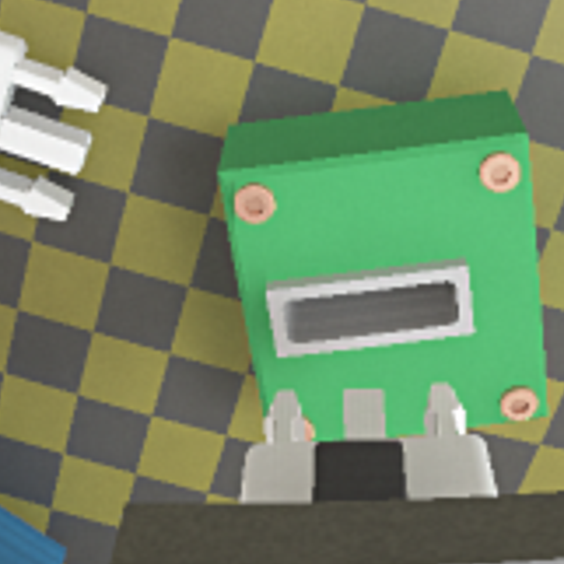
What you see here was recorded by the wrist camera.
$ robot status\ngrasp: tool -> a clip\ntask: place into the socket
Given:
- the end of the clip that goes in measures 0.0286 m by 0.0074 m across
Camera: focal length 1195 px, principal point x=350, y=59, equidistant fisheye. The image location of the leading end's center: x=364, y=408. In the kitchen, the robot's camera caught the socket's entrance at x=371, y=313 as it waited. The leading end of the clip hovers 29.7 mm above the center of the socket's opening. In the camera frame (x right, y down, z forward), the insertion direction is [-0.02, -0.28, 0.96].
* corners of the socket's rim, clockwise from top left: x=280, y=301, x=455, y=279, x=460, y=323, x=288, y=344
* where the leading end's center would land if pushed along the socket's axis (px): x=358, y=314
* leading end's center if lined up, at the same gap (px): x=378, y=407
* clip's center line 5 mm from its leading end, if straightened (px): x=365, y=427

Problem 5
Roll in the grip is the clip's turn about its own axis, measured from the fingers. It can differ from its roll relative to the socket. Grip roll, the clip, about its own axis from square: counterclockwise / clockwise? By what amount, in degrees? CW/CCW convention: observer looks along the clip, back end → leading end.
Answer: counterclockwise, 0.9 degrees

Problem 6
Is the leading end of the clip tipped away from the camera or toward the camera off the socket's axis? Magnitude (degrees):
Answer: away, 4.0 degrees
